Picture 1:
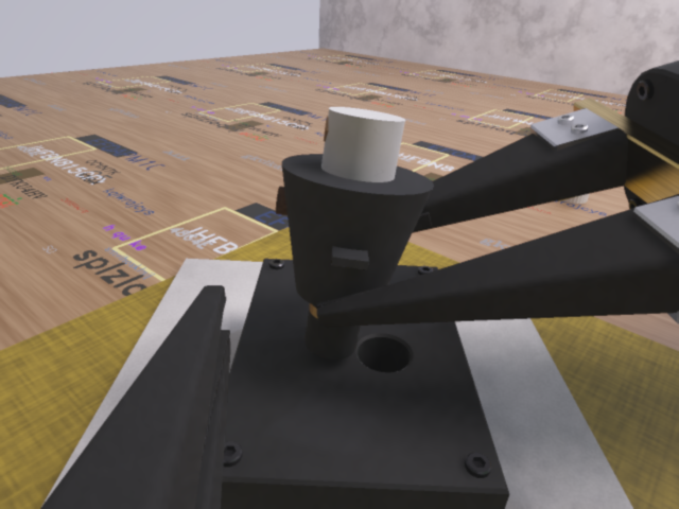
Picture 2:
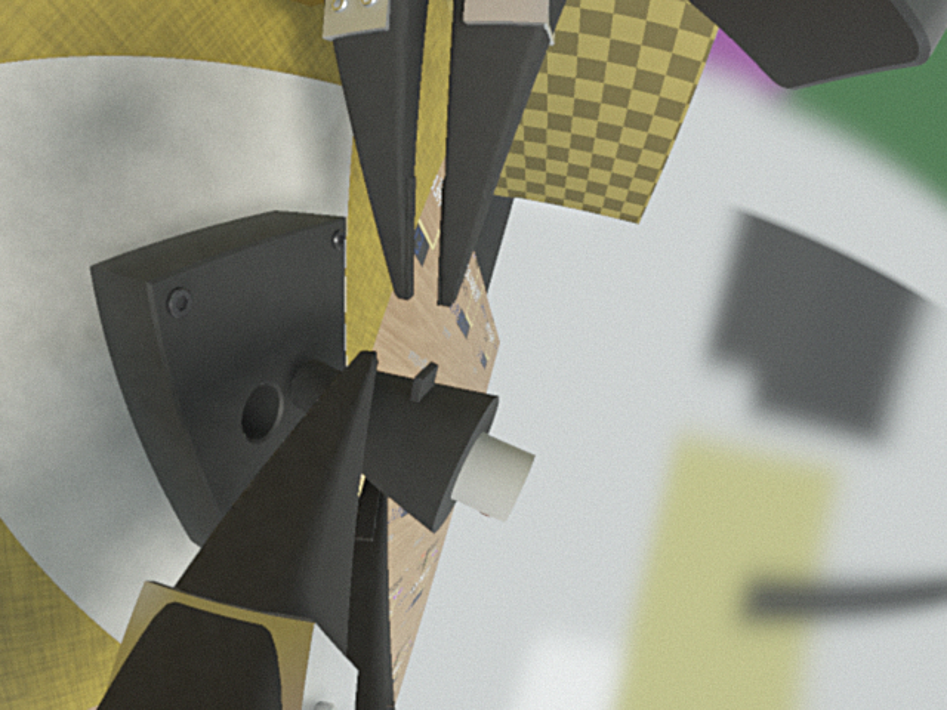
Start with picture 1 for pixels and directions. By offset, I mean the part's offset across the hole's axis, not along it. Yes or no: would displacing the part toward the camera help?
No

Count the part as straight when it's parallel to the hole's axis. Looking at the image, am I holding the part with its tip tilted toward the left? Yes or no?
Yes

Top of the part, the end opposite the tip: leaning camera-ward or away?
Away

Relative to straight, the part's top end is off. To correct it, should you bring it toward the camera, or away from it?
toward

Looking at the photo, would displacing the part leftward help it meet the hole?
No
